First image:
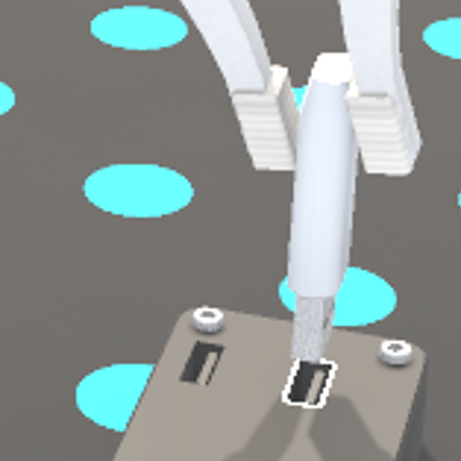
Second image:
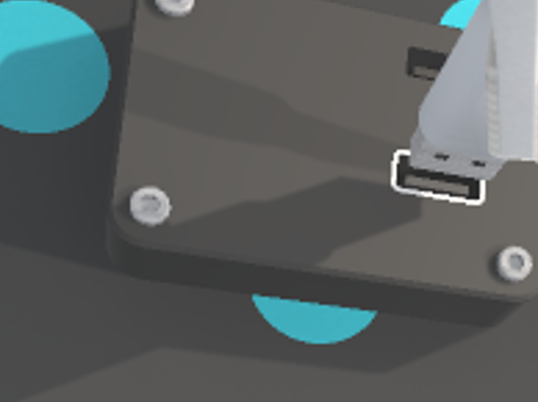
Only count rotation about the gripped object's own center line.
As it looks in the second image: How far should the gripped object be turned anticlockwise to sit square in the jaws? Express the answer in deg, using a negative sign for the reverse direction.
-6.9
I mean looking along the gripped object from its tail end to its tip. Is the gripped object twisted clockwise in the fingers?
No
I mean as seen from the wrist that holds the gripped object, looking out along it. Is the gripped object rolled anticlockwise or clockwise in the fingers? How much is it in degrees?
Anticlockwise, 6.9°
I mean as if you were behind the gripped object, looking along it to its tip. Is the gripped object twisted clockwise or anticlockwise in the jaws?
Anticlockwise
